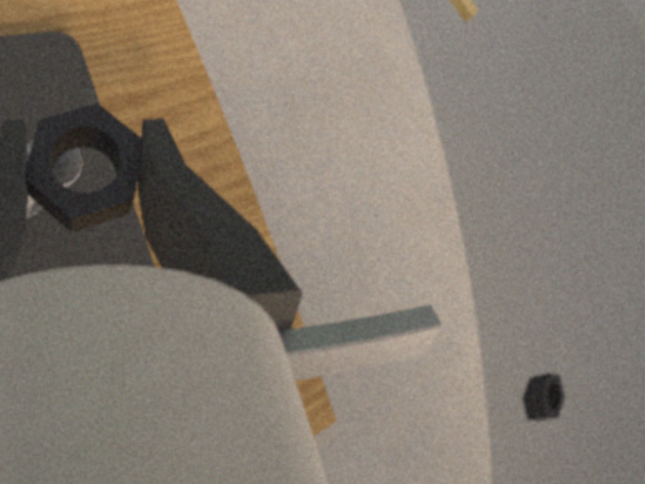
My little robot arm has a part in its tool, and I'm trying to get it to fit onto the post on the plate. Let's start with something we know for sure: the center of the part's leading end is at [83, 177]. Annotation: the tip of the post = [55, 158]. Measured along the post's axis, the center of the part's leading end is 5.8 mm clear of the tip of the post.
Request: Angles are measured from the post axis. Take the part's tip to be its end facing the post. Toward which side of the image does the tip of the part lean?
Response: Right

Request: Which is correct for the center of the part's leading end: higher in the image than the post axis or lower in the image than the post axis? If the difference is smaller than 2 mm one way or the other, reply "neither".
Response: Lower

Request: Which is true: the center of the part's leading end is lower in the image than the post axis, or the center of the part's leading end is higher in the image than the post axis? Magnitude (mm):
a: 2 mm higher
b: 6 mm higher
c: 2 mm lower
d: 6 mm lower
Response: d

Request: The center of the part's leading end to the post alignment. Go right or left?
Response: Left

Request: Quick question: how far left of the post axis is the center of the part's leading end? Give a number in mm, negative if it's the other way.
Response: -6
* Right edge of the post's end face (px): [81, 162]
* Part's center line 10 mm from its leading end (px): [84, 164]
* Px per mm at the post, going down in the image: 3.6
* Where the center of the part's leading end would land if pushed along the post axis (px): [75, 184]
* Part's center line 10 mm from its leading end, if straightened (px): [99, 164]
